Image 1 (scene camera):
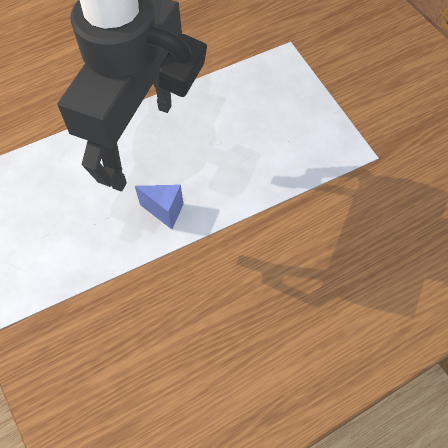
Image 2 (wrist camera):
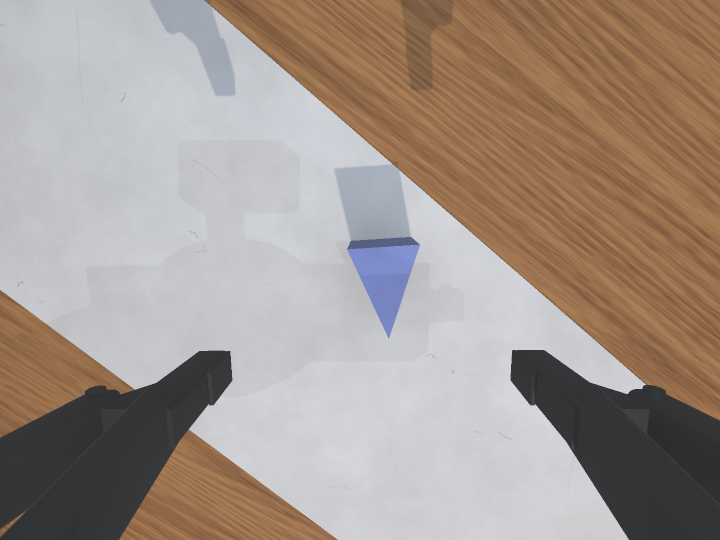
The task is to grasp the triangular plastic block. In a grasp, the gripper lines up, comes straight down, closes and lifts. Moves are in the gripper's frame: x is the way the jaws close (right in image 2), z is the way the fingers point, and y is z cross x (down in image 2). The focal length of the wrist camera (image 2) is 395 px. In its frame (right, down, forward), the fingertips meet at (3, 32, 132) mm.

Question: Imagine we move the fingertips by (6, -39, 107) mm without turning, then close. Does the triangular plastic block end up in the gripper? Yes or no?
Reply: No

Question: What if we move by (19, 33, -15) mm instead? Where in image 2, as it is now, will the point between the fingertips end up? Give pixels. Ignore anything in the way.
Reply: (431, 487)

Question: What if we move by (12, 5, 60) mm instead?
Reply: (395, 323)
